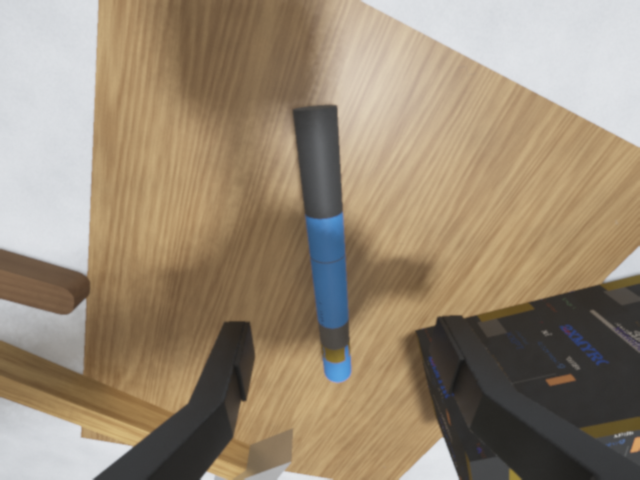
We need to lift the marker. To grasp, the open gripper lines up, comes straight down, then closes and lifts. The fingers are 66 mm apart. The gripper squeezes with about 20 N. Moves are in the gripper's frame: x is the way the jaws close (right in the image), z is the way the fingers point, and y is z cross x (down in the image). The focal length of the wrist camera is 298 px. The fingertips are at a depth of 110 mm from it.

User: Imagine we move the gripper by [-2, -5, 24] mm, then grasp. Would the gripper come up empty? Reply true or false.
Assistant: true
